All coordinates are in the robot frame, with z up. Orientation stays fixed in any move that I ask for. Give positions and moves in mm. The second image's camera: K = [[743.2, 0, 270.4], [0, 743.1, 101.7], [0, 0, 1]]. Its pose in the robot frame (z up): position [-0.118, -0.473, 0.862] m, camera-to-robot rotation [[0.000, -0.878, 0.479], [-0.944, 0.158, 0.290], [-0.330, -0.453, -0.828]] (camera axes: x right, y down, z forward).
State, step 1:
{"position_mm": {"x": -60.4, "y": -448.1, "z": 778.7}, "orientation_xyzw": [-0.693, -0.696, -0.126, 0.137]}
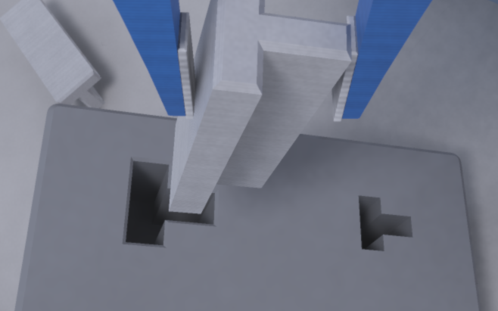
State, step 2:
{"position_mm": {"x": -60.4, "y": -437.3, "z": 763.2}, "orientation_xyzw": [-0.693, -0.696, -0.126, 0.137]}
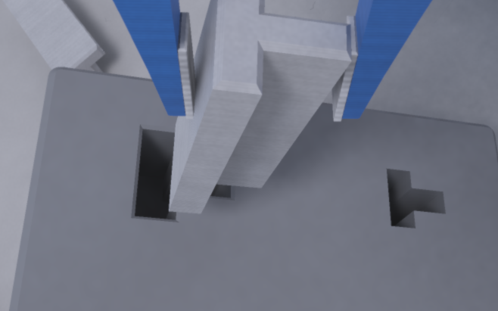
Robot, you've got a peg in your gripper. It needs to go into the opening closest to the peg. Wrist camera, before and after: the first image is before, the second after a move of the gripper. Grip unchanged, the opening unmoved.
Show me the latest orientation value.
[-0.693, -0.696, -0.126, 0.137]
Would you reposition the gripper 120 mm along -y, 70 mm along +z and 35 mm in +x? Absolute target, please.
{"x": -25.4, "y": -557.3, "z": 833.2}
